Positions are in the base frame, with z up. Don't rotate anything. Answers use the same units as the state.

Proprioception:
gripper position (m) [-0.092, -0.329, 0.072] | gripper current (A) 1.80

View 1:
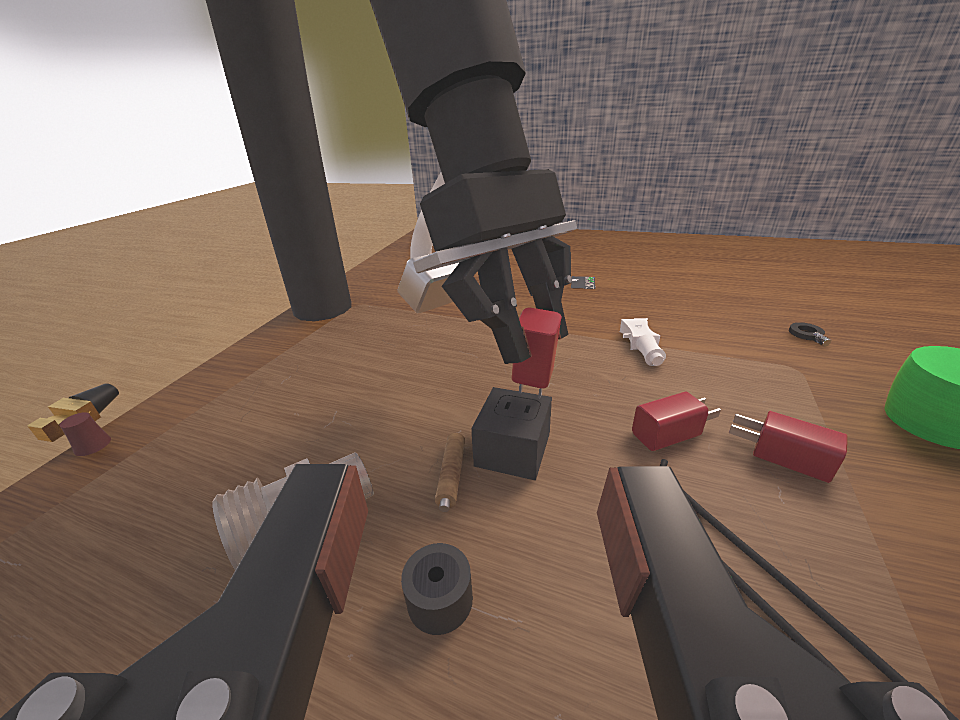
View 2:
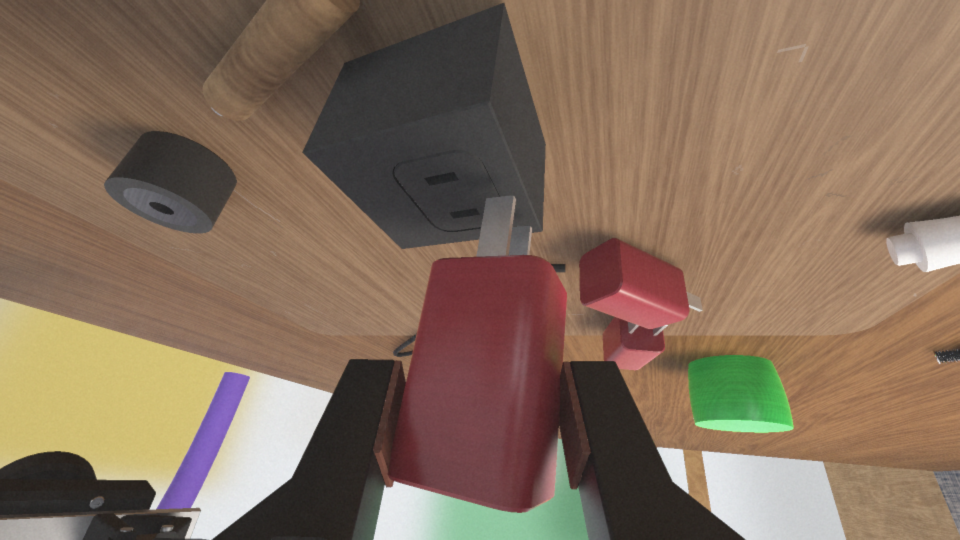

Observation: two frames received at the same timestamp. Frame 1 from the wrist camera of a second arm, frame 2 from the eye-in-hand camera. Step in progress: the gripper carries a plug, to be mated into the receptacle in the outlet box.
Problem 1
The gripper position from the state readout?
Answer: [-0.092, -0.329, 0.072]
